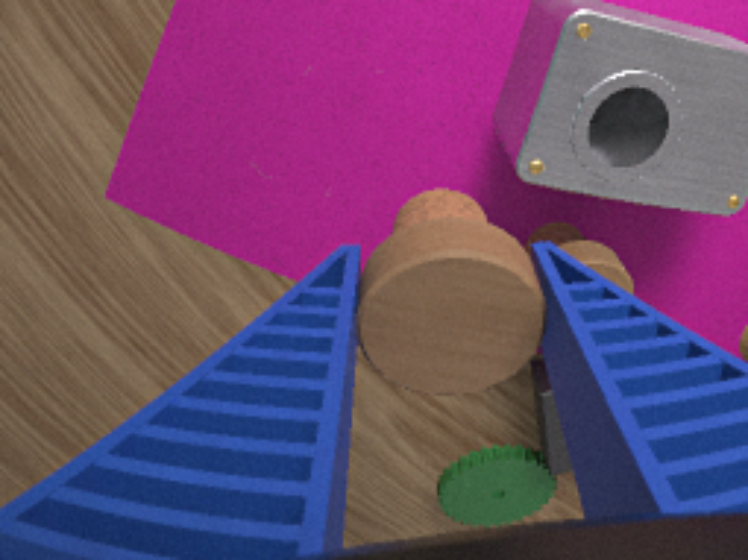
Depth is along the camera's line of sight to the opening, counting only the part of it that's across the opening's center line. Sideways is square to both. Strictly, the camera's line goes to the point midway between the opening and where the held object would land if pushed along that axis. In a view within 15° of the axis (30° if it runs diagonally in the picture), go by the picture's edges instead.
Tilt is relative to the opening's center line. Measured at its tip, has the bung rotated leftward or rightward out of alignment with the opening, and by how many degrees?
Rightward, 2°
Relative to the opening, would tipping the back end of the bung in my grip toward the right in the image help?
Yes
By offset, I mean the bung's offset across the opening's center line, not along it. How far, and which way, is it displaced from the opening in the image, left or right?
51.4 mm left
